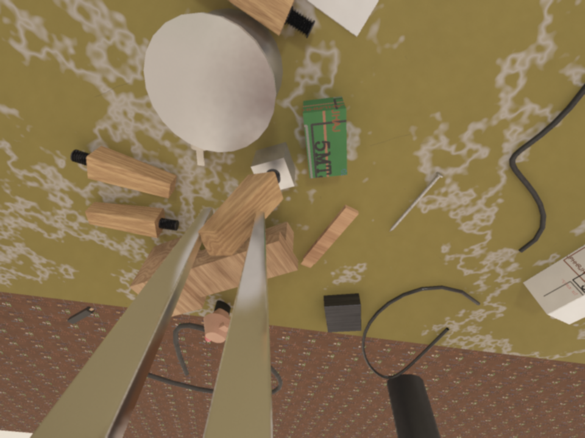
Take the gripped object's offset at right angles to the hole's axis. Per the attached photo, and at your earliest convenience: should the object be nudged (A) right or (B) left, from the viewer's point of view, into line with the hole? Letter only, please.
B
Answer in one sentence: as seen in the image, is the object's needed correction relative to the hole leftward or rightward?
Its needed correction is leftward.
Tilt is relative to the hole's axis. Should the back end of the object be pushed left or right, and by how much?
Right, 18°
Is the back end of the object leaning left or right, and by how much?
Left, 18°
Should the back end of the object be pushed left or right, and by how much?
Right, 18°
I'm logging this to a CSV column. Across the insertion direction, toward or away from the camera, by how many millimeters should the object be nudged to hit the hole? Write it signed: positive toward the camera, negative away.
-3.3
